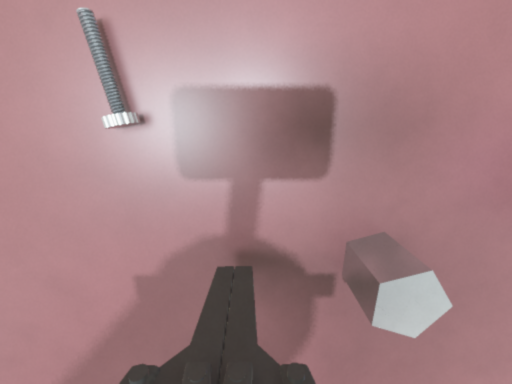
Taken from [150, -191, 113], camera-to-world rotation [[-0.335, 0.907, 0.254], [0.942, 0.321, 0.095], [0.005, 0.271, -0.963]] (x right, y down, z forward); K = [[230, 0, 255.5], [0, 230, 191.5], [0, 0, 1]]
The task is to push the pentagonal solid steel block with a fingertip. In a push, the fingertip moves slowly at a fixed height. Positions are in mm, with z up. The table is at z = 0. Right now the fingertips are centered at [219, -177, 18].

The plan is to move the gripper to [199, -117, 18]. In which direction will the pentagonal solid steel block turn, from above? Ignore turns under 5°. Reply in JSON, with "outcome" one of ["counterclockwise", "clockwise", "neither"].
{"outcome": "neither"}

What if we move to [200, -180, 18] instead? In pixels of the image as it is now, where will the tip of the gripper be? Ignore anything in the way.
[241, 242]

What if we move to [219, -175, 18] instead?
[238, 278]

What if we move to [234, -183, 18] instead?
[214, 299]

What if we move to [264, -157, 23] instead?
[243, 365]

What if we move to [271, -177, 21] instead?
[203, 362]
